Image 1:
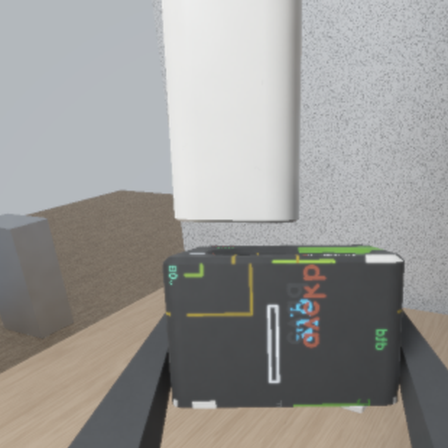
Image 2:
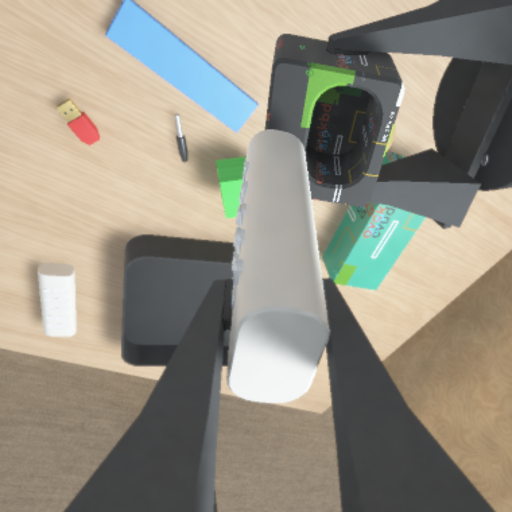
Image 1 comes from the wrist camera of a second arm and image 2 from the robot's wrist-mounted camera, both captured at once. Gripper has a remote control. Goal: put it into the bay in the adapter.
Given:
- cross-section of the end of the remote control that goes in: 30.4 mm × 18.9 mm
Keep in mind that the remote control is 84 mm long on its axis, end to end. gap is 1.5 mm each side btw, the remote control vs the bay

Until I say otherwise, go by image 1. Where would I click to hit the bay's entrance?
(289, 251)

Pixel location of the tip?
(238, 220)

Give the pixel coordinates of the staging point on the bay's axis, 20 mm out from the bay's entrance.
(288, 150)

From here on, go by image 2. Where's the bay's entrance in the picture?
(340, 140)

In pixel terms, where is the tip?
(272, 174)

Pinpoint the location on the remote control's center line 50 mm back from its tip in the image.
(273, 264)

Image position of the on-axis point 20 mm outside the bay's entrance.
(344, 168)

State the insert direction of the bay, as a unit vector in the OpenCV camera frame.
[0.01, -0.71, 0.70]

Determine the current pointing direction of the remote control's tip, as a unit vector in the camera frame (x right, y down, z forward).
[-0.05, -0.70, 0.71]

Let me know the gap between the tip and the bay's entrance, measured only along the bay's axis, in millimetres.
6.4 mm

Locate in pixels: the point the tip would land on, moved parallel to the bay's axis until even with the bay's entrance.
(272, 165)

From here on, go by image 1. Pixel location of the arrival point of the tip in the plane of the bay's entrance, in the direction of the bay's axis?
(239, 246)

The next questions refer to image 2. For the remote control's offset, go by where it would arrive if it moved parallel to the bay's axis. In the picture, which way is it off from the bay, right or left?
left

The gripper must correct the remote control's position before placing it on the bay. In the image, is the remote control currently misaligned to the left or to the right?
To the left

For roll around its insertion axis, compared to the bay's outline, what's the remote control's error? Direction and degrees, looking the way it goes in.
Clockwise 3.6°

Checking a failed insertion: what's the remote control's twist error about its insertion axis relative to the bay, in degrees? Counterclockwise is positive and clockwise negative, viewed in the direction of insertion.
-3.6°

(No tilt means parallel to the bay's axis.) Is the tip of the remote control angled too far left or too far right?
Too far left

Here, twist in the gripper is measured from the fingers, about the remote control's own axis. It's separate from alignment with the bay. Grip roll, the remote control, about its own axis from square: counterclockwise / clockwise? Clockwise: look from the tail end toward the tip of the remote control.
Clockwise

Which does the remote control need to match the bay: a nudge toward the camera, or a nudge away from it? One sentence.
It needs a nudge toward the camera.

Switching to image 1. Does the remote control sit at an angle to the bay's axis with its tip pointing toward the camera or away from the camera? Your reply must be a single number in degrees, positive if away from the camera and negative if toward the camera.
3.4

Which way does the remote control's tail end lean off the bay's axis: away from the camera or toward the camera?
Toward
